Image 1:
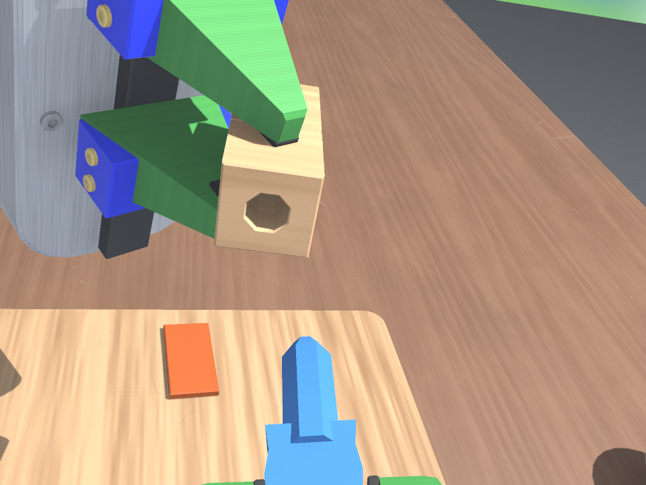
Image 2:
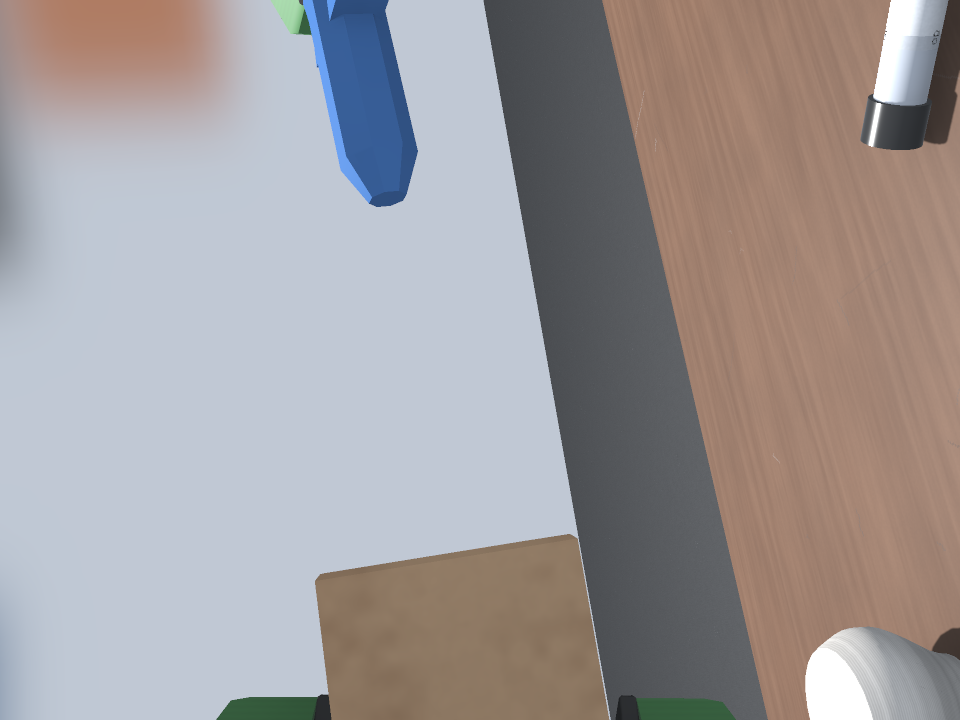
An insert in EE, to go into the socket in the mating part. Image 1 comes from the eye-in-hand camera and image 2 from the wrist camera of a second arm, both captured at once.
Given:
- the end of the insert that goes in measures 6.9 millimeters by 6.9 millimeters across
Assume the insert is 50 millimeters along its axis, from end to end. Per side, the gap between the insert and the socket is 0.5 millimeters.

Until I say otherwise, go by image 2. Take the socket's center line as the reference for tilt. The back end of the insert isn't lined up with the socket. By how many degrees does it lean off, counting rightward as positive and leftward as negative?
-4°
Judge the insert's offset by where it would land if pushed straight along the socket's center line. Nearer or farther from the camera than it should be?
farther
